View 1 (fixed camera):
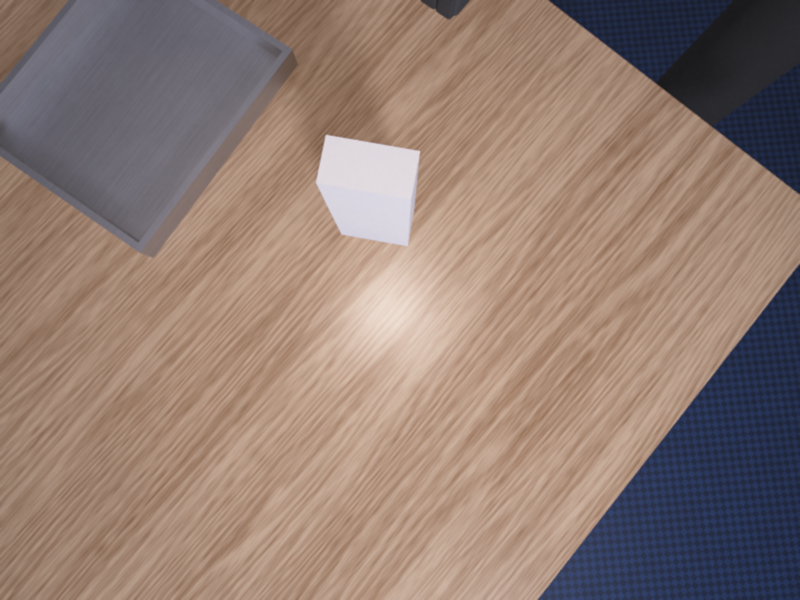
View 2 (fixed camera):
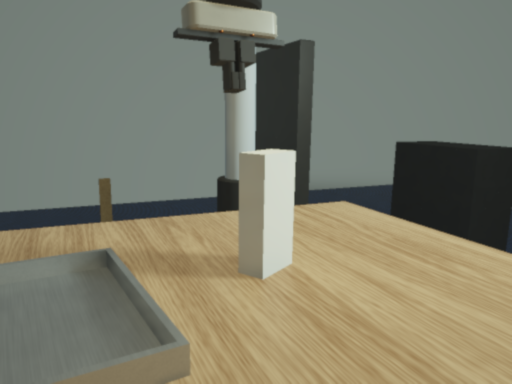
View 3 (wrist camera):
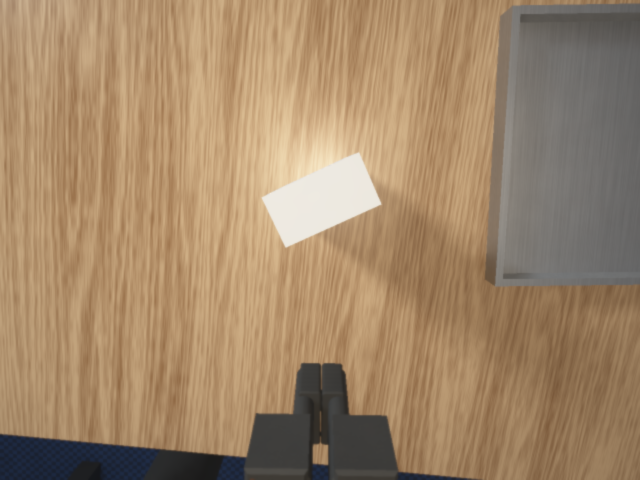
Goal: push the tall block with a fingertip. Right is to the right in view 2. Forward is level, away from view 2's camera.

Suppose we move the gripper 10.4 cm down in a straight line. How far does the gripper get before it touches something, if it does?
All the way
